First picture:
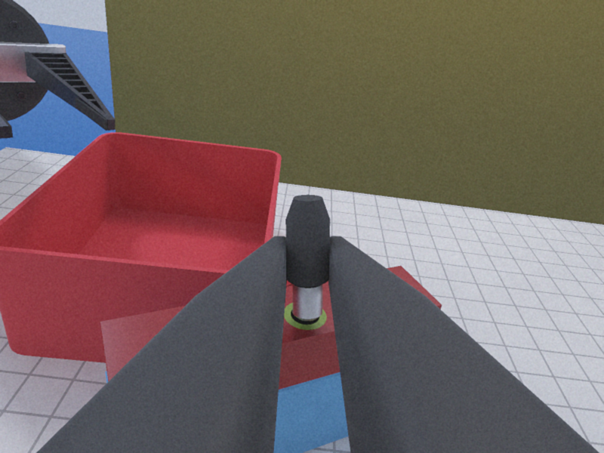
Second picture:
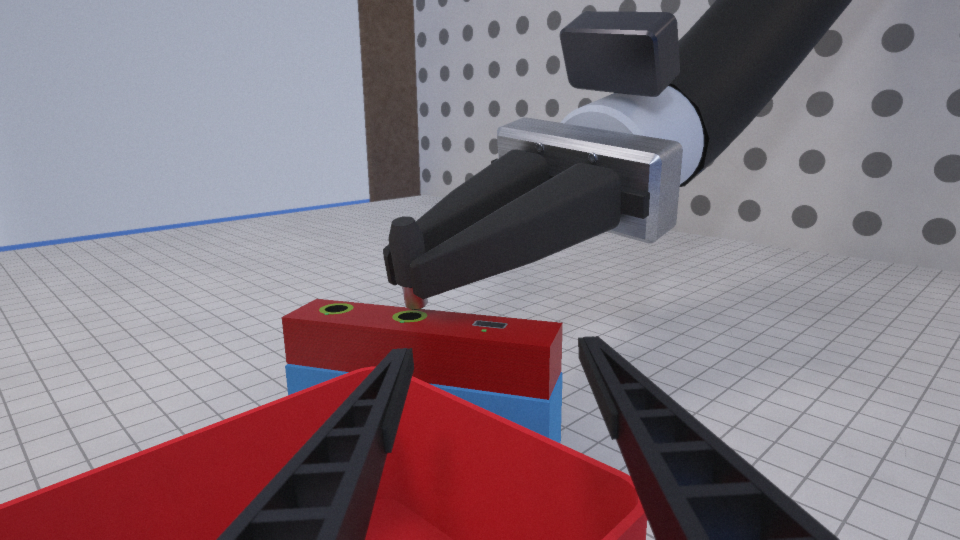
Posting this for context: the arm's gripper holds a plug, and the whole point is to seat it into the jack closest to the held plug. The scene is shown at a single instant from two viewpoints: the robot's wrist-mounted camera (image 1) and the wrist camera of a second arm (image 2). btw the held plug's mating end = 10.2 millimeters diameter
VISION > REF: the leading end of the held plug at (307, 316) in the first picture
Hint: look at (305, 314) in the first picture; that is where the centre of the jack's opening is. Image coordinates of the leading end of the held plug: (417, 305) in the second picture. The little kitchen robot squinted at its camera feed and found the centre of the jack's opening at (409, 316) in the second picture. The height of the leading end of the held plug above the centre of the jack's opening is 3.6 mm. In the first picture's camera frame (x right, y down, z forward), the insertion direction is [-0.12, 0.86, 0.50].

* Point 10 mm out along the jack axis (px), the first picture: (308, 292)
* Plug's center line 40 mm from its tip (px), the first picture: (307, 201)
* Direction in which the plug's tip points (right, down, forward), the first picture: [0.00, 0.96, 0.29]
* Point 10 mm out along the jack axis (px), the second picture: (408, 294)
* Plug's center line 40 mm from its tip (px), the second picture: (403, 223)
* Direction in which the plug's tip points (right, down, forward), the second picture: [0.08, 0.87, 0.49]
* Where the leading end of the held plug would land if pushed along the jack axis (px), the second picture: (417, 313)
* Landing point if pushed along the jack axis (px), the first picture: (306, 323)

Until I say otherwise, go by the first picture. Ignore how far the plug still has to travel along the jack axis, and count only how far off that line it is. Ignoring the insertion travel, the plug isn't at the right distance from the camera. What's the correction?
Move it farther from the camera.

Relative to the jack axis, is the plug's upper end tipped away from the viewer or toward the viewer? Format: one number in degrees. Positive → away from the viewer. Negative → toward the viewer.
12.8

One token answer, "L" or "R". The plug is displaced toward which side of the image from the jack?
R

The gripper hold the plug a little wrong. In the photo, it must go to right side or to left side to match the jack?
Left side

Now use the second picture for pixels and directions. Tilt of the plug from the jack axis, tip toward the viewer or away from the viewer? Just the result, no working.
Away
